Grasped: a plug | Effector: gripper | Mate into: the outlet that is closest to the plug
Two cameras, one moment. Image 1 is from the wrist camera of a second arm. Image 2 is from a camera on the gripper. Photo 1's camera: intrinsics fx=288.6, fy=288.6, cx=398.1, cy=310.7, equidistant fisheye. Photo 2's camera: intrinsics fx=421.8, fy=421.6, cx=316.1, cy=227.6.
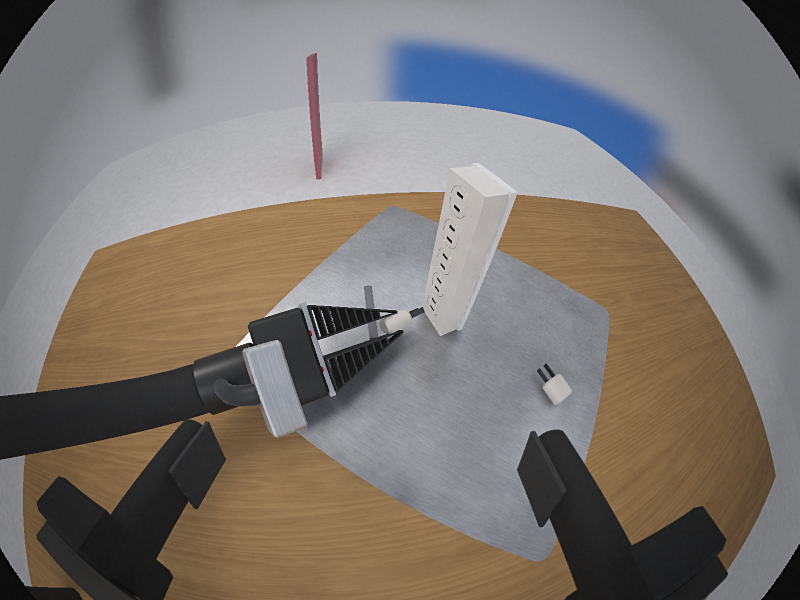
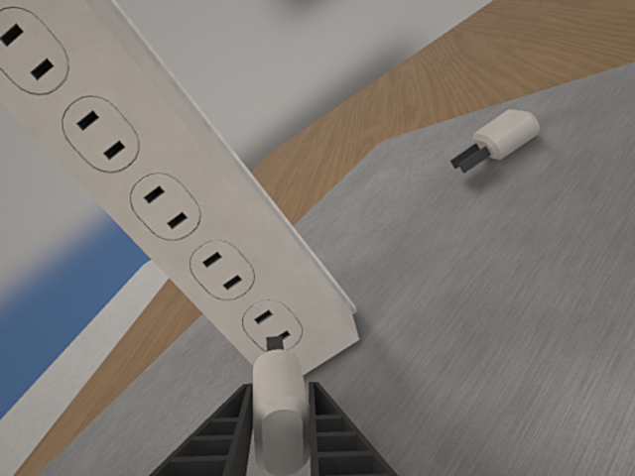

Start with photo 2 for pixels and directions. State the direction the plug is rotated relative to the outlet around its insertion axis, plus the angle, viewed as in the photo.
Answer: clockwise, 35.1°
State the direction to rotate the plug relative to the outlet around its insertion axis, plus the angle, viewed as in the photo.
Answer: counterclockwise, 35.1°
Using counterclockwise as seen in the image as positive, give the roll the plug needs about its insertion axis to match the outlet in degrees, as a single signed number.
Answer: 35.1
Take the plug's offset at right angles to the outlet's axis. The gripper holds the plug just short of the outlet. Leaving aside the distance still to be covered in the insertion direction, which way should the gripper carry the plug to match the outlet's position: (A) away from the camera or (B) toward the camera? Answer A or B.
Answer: B
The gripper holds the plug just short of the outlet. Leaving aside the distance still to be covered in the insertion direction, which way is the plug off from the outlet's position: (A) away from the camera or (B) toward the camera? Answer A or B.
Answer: A
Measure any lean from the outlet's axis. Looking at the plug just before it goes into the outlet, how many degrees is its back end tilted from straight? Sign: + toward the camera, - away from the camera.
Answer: +3.1°
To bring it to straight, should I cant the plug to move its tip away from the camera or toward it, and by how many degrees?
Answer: Tip toward the camera, 3.1°
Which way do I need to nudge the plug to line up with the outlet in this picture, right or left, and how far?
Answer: Left, 1.3 mm
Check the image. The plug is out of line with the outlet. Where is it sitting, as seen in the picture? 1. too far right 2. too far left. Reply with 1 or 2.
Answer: 1
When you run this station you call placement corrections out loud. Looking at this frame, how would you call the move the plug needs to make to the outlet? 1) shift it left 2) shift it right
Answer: 1
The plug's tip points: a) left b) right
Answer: a
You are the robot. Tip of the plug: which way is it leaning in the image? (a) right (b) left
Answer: b
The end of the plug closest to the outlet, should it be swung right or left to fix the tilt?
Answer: It should be swung right.
